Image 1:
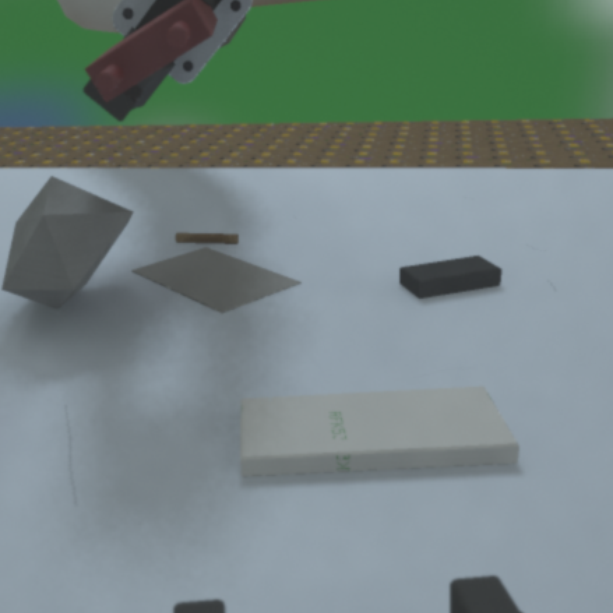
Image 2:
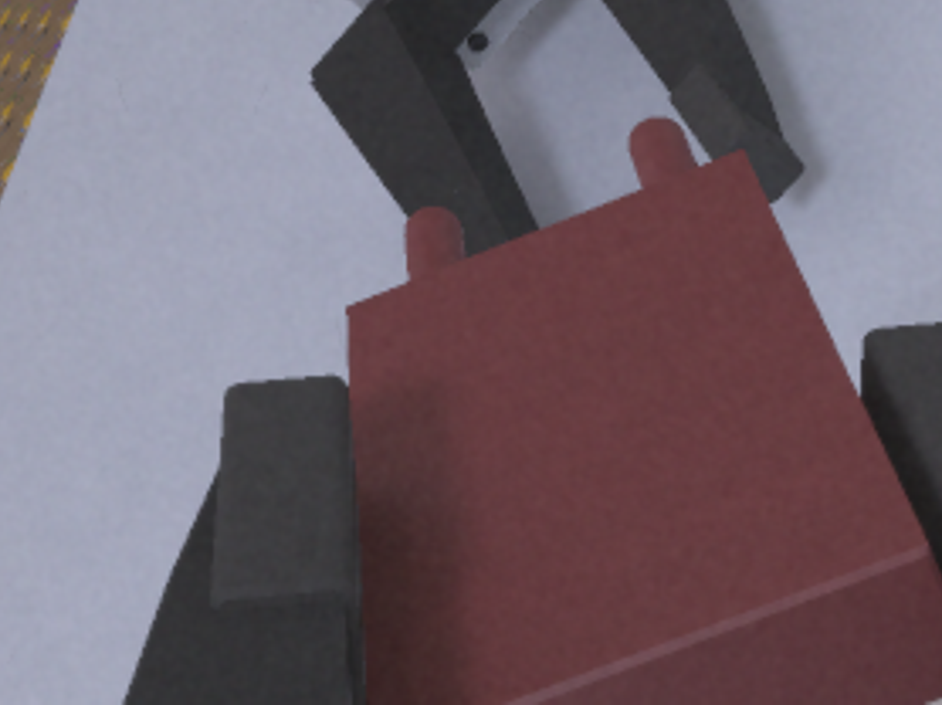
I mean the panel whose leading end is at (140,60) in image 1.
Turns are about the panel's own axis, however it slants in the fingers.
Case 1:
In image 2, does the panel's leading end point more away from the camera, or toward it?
away

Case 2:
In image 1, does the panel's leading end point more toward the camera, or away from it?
toward

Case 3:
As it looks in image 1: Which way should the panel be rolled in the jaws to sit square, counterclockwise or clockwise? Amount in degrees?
counterclockwise, 19 deg

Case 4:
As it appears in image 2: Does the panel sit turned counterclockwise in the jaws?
yes

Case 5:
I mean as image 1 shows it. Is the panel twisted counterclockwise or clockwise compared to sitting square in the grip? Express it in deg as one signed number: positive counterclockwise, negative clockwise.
-19
